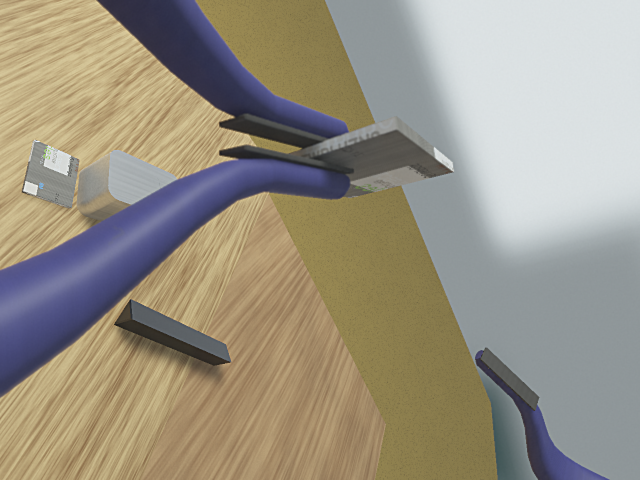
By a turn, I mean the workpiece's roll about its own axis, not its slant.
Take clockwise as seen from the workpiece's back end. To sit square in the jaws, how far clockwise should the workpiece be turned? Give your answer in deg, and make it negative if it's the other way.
10

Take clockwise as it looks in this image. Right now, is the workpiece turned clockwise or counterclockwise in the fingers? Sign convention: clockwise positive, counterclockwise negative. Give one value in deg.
-10
